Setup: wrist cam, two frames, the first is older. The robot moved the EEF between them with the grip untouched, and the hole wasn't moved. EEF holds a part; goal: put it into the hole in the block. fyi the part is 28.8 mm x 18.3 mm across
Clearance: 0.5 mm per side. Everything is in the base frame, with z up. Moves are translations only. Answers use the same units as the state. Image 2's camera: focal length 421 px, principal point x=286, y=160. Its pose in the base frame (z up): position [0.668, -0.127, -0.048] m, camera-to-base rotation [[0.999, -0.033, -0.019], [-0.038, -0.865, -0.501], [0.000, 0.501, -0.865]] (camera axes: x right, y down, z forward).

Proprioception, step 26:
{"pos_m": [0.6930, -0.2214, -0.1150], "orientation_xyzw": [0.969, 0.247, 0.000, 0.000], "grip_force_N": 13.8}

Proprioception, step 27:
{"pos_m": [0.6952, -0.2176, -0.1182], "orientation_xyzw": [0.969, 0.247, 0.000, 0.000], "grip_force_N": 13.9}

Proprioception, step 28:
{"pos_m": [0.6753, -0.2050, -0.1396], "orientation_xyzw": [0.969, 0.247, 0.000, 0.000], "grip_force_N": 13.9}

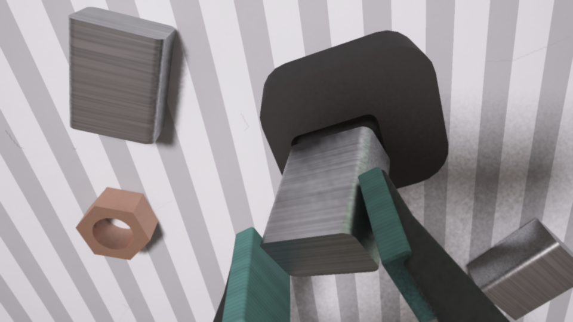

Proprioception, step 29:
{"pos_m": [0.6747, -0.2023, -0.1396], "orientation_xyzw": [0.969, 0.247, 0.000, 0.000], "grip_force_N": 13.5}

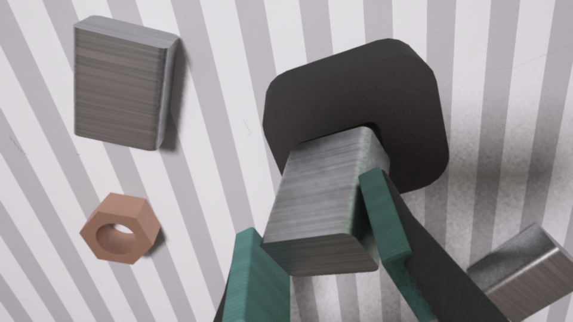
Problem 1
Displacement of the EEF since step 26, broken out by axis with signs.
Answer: [-0.0183, 0.0191, -0.0246]

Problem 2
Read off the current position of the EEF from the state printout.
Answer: [0.6747, -0.2023, -0.1396]
